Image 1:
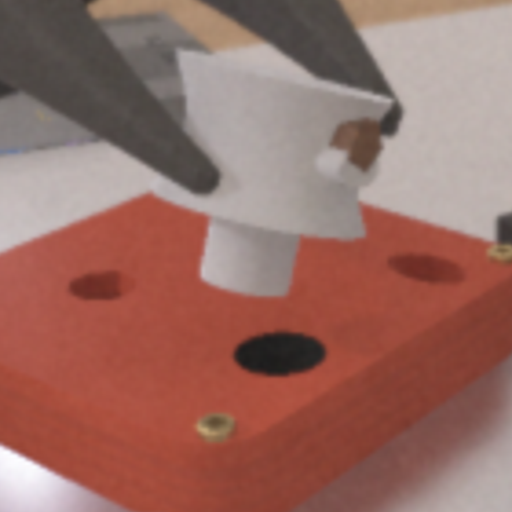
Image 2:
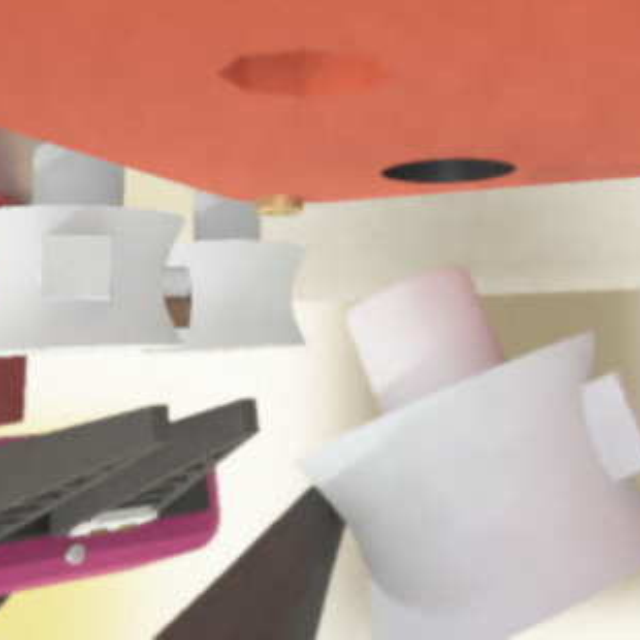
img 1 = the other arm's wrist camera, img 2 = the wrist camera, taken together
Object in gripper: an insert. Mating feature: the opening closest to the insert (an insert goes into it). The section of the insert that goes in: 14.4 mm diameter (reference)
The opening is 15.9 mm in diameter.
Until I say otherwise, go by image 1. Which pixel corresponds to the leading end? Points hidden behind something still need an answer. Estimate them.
(244, 285)

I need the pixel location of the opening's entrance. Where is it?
(279, 353)

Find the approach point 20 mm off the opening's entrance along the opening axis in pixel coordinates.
(275, 245)

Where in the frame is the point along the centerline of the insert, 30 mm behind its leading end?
(281, 103)

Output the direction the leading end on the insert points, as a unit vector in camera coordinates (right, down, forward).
[-0.23, 0.95, 0.21]

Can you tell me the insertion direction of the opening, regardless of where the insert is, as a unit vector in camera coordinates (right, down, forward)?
[-0.03, 0.87, 0.49]

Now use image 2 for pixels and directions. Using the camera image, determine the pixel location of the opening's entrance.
(448, 171)

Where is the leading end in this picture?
(406, 291)

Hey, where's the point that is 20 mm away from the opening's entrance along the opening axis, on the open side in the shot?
(455, 346)

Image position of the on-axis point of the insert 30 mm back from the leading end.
(510, 555)

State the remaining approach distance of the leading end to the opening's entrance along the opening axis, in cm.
1.37 cm

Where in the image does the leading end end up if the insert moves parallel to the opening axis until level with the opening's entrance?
(403, 170)

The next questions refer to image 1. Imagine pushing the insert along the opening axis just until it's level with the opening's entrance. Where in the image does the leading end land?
(248, 358)

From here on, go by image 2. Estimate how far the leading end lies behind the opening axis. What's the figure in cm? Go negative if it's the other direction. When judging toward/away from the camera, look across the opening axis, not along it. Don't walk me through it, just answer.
-0.16

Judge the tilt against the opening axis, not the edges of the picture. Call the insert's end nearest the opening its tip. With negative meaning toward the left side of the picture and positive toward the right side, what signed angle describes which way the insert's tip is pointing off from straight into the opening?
-19.8°

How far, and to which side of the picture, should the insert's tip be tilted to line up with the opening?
19.8° to the right

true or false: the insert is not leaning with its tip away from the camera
false

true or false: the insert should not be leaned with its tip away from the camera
true
